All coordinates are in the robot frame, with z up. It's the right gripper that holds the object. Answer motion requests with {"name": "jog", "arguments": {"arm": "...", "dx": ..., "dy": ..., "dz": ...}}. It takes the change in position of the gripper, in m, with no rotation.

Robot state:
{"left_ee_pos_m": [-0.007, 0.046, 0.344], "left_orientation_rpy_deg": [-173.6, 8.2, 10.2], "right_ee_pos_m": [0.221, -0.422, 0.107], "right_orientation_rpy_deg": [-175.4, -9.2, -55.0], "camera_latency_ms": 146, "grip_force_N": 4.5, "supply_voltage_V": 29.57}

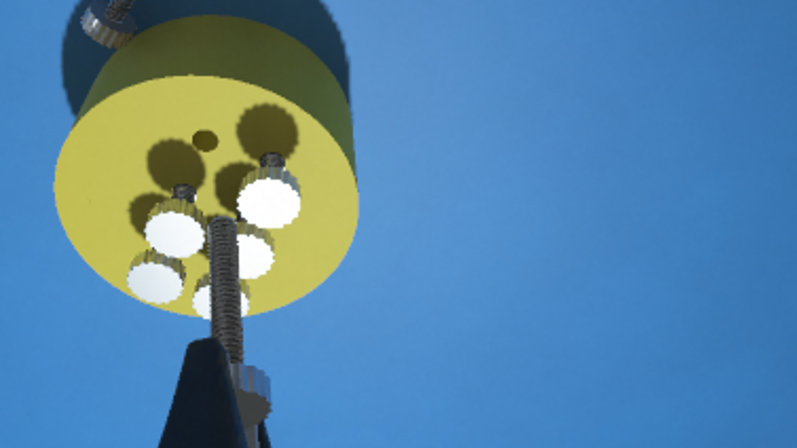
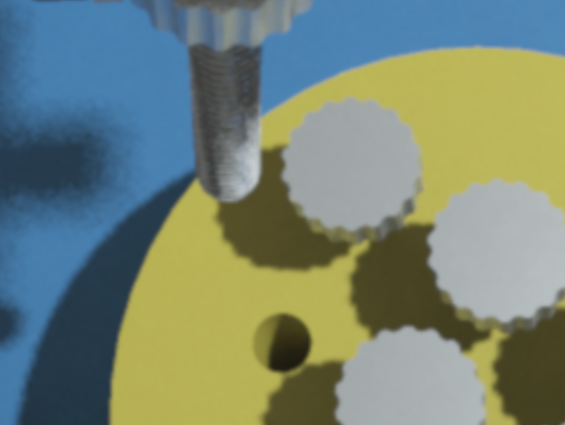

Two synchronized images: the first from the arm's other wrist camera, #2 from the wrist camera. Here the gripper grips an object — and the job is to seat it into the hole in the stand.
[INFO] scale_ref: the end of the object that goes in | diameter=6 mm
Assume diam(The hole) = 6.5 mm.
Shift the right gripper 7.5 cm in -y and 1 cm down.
{"name": "jog", "arguments": {"arm": "right", "dx": 0.000, "dy": -0.075, "dz": -0.010}}
